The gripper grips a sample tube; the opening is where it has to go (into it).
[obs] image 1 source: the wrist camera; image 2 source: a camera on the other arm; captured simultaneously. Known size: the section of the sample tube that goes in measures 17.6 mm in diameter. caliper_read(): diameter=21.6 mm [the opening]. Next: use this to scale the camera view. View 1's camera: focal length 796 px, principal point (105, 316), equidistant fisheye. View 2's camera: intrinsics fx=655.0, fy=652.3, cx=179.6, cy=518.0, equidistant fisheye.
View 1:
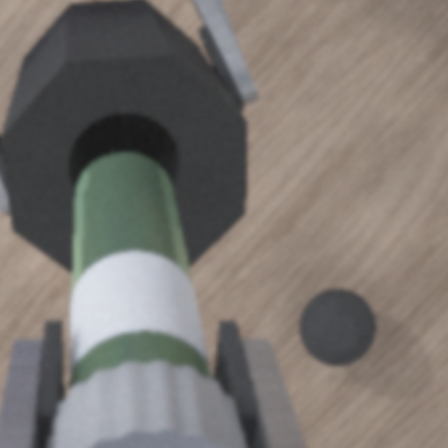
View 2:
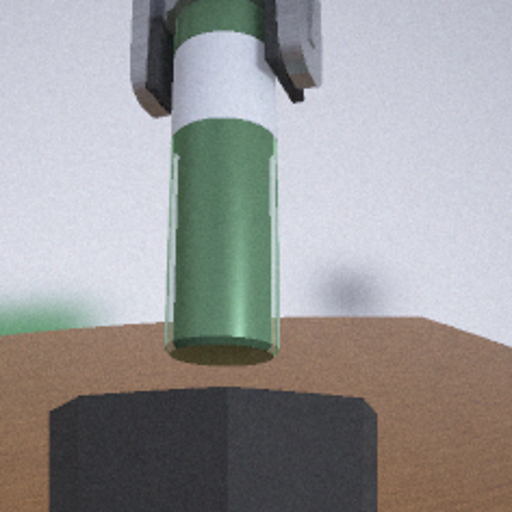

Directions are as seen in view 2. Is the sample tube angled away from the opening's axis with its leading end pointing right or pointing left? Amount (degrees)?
1° left
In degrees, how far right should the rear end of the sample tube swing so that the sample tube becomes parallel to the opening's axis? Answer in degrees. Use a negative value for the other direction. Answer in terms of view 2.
-1
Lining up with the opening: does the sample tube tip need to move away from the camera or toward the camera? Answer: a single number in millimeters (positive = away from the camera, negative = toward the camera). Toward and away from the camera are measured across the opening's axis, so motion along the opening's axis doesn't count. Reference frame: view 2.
-2.0
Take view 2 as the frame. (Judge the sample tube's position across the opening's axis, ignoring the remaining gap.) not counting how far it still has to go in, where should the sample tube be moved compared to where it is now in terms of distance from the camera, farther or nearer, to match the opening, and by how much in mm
nearer, 2.0 mm
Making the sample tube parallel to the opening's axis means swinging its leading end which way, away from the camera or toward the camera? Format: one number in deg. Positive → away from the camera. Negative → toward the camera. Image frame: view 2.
+1
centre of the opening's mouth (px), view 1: (124, 166)
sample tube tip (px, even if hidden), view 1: (124, 195)
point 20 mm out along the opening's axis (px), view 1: (130, 209)
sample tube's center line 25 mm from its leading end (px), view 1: (130, 263)
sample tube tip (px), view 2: (221, 356)
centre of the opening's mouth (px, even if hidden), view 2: (212, 408)
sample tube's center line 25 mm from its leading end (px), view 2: (223, 208)
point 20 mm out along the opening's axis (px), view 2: (211, 280)
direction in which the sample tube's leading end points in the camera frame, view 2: [-0.03, 1.00, 0.03]
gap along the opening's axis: 8.4 mm
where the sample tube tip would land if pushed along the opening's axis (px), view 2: (222, 410)
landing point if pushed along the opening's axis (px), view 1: (121, 178)
